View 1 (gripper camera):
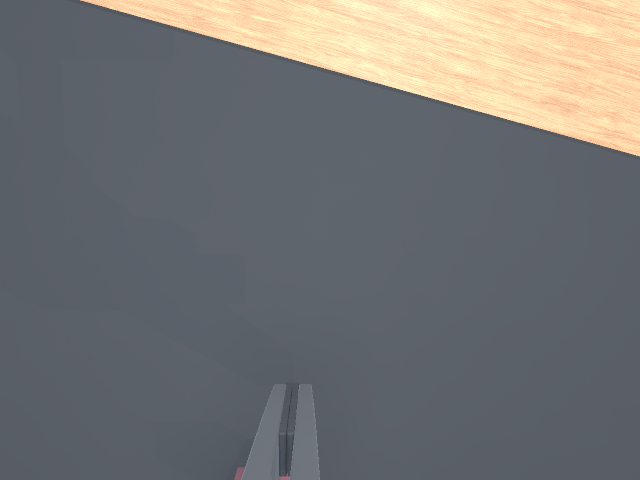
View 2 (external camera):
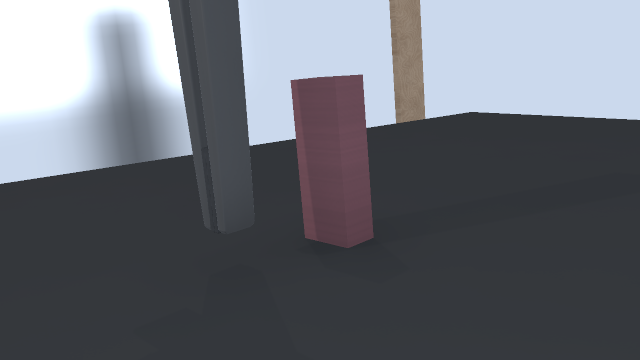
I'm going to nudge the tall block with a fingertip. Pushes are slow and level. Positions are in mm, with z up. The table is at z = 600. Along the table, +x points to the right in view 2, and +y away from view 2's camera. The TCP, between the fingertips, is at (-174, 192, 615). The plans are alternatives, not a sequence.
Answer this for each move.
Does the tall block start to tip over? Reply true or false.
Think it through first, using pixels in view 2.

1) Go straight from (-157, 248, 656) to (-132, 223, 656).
Center of mass: (332, 159)
Path: (275, 109) to (326, 109)
The push is 56 mm up, and the edge of the base is 14 mm past the center of mass.
Tipping takes table friction over about 0.2, and most tables have more.
Answer: true

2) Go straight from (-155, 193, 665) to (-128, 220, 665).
Center of mass: (332, 159)
Path: (266, 97) to (336, 88)
The push is 65 mm up, and the edge of the base is 8 mm past the center of mass.
Tipping takes table friction over about 0.1, and most tables have more.
Answer: true
